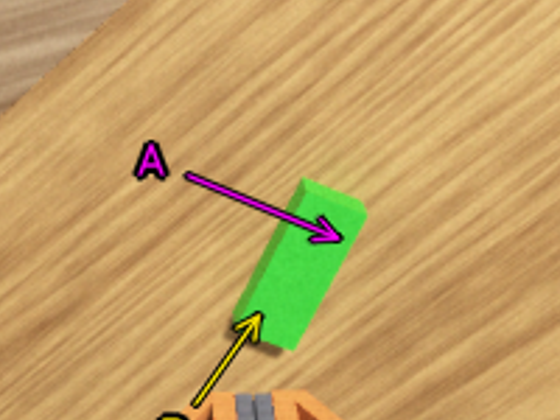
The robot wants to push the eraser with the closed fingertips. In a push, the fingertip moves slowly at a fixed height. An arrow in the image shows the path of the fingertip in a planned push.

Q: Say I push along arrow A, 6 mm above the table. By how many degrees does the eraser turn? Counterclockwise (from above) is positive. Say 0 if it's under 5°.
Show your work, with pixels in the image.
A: The push goes from (187, 175) to (337, 238).
In the image, it goes mostly right.
The center of mass is at (298, 265).
The push's line passes above the center of mass.
Pushing right, above the center of mass, turns it clockwise.
Answer: -49
